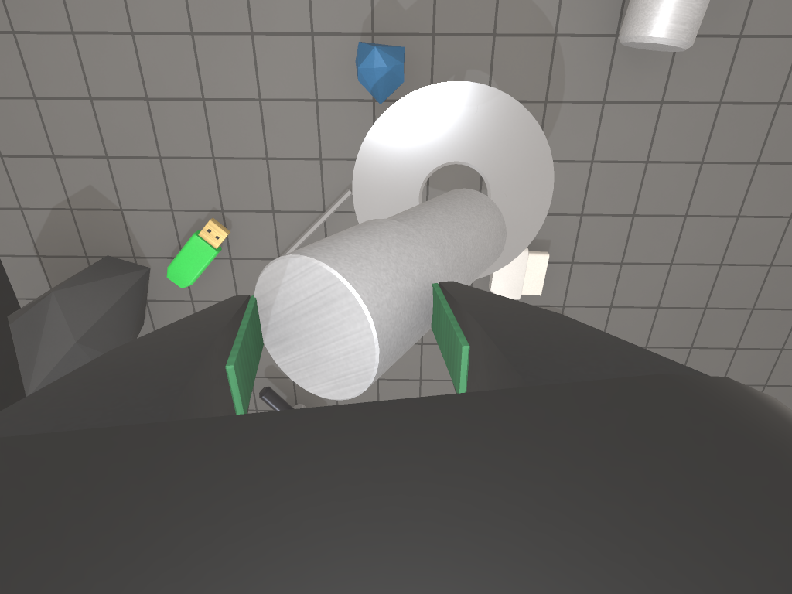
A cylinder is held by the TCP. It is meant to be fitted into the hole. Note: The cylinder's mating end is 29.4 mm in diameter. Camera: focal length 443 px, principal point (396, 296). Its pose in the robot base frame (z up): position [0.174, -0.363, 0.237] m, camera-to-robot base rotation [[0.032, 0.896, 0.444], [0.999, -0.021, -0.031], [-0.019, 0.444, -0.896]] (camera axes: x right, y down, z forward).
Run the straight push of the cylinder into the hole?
Not yet. Swing the cylinder's tail end 29 deg to the right, pivoting on its tip. Move the cylinder 0.8 mm to the right and 1.1 mm toward the bottom of the picture. Then push it straight in.
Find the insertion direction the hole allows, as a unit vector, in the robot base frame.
[0.00, 0.00, -1.00]
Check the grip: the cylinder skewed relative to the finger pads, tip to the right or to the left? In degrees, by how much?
Right, 38 deg
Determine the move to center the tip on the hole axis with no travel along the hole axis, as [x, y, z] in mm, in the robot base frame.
[1.2, 0.8, 0.0]
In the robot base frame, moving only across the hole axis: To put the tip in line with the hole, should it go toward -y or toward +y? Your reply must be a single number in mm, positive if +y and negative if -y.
0.8
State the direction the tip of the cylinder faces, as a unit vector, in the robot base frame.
[0.04, 0.49, -0.87]
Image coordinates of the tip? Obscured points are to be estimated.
(466, 230)
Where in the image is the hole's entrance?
(454, 198)
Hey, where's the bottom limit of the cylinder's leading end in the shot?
(464, 264)
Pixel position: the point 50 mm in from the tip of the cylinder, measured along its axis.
(394, 277)
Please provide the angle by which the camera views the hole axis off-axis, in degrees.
15 deg
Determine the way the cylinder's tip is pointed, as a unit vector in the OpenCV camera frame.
[0.50, -0.36, 0.78]
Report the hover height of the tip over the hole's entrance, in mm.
49.7 mm
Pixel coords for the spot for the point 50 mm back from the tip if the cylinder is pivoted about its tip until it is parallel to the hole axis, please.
(492, 292)
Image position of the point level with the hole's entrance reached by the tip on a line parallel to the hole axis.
(453, 195)
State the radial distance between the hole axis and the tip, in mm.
1.4 mm
